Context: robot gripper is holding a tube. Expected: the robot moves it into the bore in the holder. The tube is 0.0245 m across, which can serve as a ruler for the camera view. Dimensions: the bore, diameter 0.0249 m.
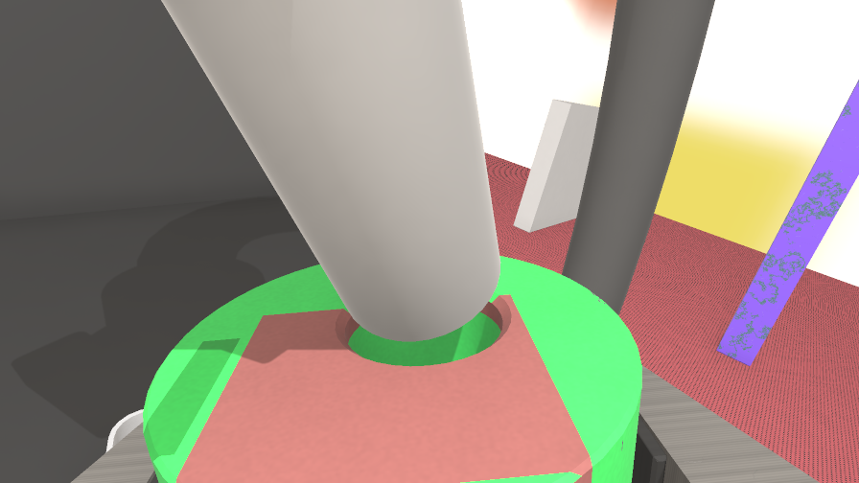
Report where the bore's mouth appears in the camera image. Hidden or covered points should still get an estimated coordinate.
(423, 314)

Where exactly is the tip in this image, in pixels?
(419, 269)

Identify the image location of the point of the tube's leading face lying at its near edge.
(432, 338)

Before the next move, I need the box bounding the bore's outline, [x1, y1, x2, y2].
[343, 281, 502, 360]

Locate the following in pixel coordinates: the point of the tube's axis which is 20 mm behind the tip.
(383, 170)

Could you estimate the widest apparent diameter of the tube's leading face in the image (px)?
162 px

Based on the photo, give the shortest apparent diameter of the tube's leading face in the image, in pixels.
125 px

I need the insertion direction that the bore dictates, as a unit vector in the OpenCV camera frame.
[0.07, 0.93, 0.35]

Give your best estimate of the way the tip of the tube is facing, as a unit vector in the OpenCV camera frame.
[0.20, 0.64, 0.74]

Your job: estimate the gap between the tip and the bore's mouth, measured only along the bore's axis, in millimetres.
7.8 mm

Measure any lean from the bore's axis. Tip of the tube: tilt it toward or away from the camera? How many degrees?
Toward, 28°

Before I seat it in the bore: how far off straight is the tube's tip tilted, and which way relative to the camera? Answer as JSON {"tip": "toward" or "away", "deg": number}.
{"tip": "away", "deg": 28}

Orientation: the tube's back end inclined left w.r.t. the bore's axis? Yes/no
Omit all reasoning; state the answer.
Yes

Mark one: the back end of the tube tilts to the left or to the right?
left

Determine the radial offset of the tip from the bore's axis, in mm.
0.1 mm

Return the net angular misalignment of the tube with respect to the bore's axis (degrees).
29°
